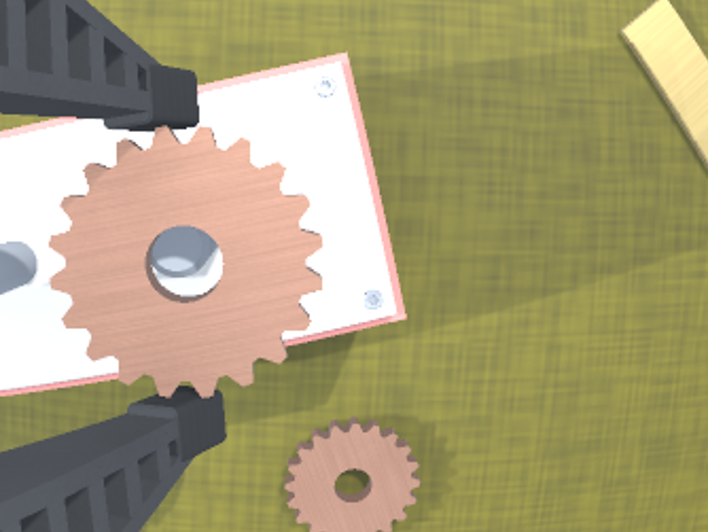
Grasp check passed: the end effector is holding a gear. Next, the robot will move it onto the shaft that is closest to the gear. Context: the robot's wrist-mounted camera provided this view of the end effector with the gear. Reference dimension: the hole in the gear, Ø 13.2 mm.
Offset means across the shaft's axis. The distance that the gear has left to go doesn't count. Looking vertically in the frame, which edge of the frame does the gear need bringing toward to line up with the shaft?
The top edge
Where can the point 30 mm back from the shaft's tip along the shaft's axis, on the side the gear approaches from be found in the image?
(150, 264)
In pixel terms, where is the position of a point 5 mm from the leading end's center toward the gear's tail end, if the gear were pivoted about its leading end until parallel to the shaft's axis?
(184, 262)
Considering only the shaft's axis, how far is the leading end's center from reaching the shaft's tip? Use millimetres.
Hard to tell when looking along the axis: probably 0 to 10 mm. A look from the side would settle it.
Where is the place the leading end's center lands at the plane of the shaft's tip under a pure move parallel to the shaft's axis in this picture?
(188, 258)
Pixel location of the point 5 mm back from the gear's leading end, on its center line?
(185, 262)
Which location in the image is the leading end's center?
(187, 259)
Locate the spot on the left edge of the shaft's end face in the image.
(150, 245)
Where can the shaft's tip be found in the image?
(176, 245)
